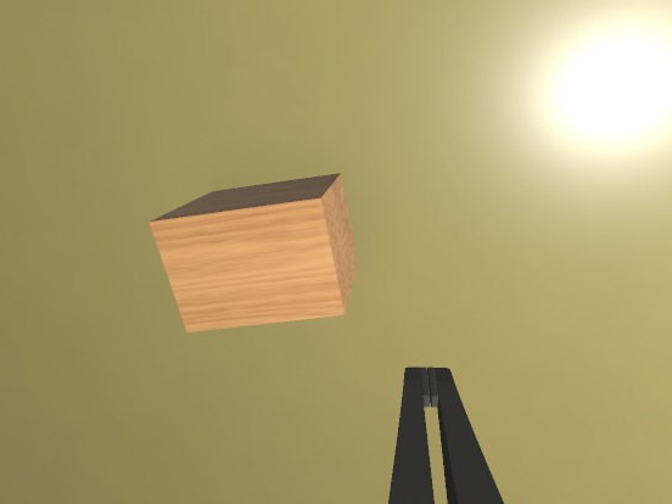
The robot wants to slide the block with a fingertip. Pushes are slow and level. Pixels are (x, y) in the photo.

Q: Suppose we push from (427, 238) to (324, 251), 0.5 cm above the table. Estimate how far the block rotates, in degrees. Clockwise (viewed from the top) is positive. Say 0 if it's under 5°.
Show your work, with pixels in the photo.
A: In the photo, it goes mostly left.
The center of mass is at (270, 245). Projected to the push's height, it's at (284, 230).
The push's line passes below the center of mass.
Pushing left, below the center of mass, turns it clockwise.
Answer: 14
